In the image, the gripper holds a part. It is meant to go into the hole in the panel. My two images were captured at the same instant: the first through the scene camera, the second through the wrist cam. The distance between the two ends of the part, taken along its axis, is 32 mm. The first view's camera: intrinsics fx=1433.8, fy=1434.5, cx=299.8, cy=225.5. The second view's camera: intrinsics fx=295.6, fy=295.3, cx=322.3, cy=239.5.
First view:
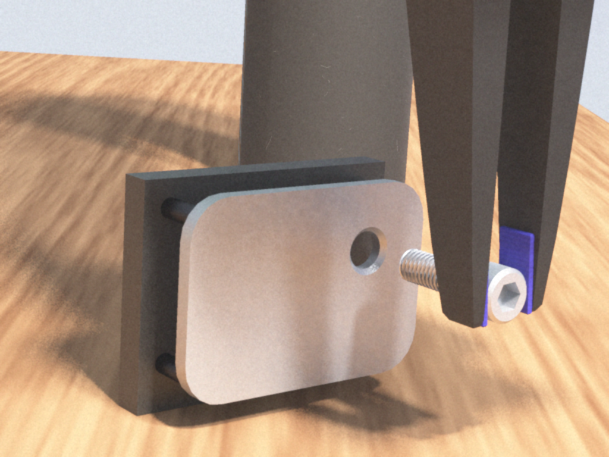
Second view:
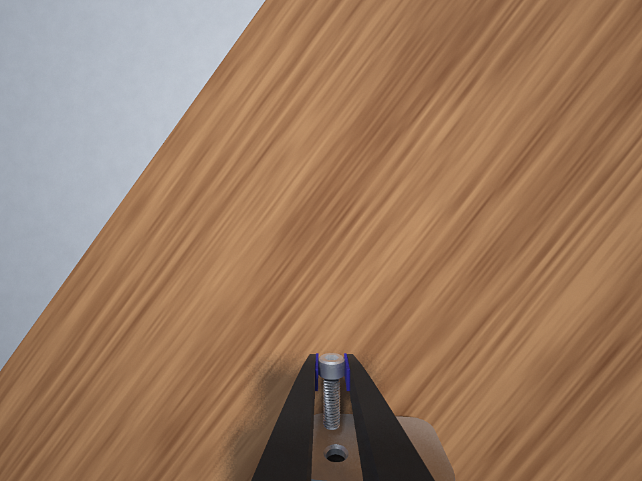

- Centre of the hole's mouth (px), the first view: [368, 251]
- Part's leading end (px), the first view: [410, 264]
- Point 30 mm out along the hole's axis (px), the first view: [455, 279]
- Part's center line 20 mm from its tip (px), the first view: [470, 284]
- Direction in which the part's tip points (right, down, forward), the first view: [-0.61, -0.20, 0.77]
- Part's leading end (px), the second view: [331, 424]
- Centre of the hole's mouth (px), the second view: [335, 453]
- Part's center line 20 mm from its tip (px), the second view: [331, 382]
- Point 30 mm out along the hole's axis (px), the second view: [336, 388]
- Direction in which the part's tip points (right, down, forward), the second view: [0.00, 1.00, 0.00]
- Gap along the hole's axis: 12.6 mm
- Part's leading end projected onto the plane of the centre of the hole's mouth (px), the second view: [331, 451]
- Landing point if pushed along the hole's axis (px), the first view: [375, 253]
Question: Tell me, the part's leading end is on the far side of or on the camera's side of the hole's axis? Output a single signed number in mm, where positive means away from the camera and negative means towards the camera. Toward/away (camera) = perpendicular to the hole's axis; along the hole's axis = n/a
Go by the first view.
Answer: 2.2
